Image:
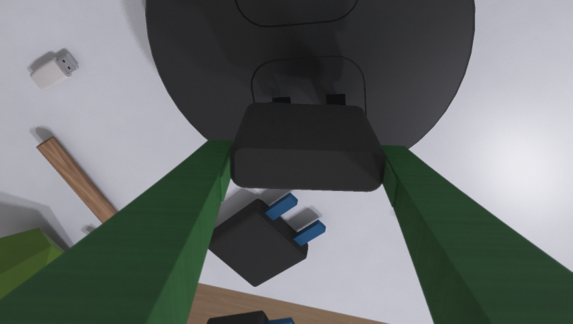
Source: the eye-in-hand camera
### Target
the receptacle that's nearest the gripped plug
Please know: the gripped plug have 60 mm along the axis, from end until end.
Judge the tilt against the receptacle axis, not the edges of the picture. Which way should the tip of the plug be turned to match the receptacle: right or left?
Right
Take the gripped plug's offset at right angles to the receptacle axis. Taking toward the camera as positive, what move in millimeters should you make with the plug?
1.1 mm
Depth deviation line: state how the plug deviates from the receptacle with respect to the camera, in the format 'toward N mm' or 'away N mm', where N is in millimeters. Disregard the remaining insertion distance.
away 1.1 mm
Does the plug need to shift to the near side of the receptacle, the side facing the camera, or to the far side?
near
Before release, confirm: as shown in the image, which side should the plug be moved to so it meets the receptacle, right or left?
Right
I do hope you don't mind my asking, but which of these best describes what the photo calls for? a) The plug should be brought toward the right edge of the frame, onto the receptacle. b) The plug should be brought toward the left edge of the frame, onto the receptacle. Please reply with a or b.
a
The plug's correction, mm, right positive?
1.0 mm
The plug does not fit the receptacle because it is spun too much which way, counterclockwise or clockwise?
clockwise
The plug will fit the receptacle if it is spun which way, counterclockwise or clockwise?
counterclockwise
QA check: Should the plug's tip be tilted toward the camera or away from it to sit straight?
The tip should be tilted 11.0° toward the camera.
